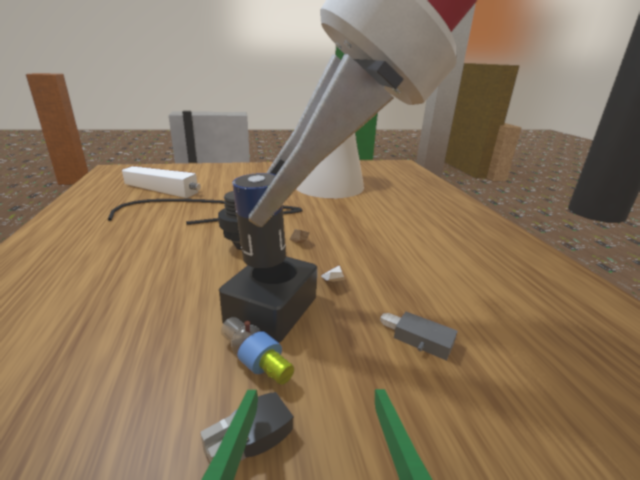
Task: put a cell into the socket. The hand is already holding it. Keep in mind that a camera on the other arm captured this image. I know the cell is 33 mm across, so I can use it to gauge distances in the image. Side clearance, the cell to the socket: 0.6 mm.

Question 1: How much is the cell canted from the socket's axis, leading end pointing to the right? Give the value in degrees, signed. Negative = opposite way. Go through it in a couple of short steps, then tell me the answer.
Leading end at (264, 256)
50 mm back along its center line: (258, 195)
If it were straight, that would be at (262, 194)
The difference has a component of 4.6 px to the left
At about 1.45 px/mm, that's 4.6 / 1.45 = 3.2 mm
Its back end leans asin(3.2 / 50) = 4° that way, so its leading end points to the right
Final answer: +4
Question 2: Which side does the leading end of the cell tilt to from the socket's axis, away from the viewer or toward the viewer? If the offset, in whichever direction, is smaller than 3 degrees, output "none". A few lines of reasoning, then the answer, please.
Leading end at (264, 256)
50 mm back along its center line: (258, 195)
If it were straight, that would be at (262, 194)
The difference has a component of 0.1 px toward the viewer
At about 0.5 px/mm, that's 0.1 / 0.5 = 0.2 mm
Its back end leans asin(0.2 / 50) = 0° that way
Final answer: none
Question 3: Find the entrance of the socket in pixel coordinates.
(274, 270)
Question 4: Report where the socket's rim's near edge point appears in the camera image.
(274, 283)
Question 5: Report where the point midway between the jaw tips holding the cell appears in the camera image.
(255, 210)
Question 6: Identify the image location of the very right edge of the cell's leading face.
(286, 255)
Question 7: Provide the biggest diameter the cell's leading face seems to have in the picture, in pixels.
44 px
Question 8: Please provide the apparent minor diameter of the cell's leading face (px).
22 px
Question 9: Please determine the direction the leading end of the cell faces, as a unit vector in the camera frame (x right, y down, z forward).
[0.03, 0.89, 0.46]
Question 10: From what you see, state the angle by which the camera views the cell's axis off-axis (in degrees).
60 degrees
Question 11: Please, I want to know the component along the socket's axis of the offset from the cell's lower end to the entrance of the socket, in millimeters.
12.4 mm
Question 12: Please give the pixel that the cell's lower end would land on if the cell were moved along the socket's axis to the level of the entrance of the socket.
(265, 270)
